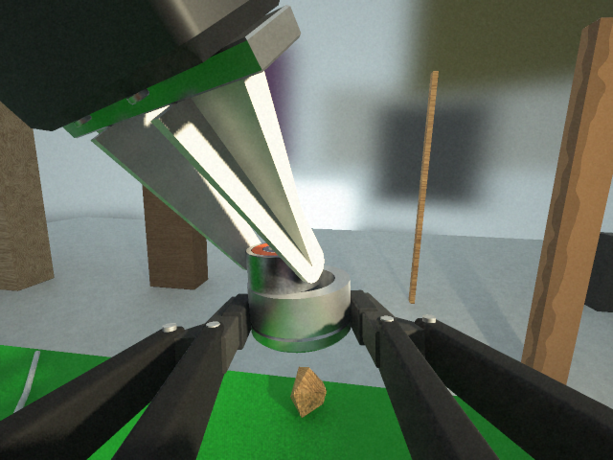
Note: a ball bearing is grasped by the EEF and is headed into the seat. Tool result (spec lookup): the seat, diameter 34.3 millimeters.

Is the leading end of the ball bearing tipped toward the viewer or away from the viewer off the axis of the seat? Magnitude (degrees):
0°
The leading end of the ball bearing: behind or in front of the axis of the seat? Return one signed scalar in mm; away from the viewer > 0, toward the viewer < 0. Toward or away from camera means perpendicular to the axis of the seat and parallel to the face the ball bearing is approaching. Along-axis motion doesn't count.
-2.0
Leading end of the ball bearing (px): (285, 280)
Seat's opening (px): (298, 278)
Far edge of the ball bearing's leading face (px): (285, 270)
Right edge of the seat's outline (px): (334, 275)
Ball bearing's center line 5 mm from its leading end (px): (284, 270)
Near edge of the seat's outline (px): (300, 292)
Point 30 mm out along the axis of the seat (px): (294, 215)
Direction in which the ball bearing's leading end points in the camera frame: [0.06, 0.98, 0.17]
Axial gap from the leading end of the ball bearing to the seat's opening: 0.1 mm
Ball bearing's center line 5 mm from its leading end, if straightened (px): (284, 270)
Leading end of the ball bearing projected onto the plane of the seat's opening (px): (285, 281)
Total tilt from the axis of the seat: 0°
